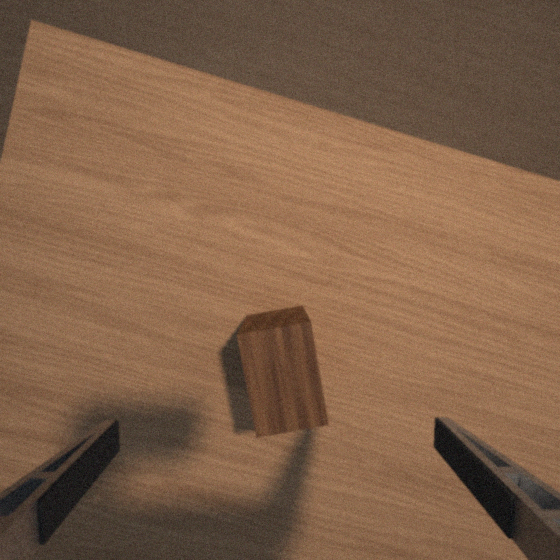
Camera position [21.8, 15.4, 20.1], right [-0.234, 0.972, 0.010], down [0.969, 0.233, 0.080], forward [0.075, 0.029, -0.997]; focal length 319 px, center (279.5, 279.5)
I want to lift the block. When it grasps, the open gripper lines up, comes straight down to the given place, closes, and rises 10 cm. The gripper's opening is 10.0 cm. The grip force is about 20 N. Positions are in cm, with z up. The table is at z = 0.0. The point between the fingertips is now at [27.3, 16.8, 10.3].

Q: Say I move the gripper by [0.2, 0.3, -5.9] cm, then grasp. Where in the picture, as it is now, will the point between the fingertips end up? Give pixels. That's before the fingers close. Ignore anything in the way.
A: [282, 373]

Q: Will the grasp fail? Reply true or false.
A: false

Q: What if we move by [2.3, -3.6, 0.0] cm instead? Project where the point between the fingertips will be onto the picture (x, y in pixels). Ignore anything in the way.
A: [152, 476]

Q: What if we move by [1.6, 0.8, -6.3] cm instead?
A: [284, 397]

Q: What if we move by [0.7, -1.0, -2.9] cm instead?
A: [249, 405]
